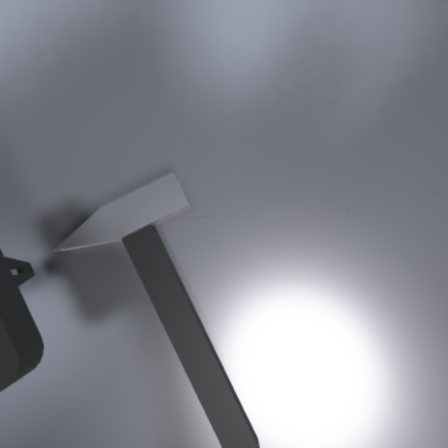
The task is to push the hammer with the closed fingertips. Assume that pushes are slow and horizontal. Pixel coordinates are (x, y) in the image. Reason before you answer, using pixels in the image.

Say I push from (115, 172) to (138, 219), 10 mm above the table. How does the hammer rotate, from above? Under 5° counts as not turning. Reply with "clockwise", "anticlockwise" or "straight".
Center of mass: (140, 228)
Looking along the push, its line passes 1 mm left of the center of mass.
That leaves almost no lever to turn it.
Answer: straight
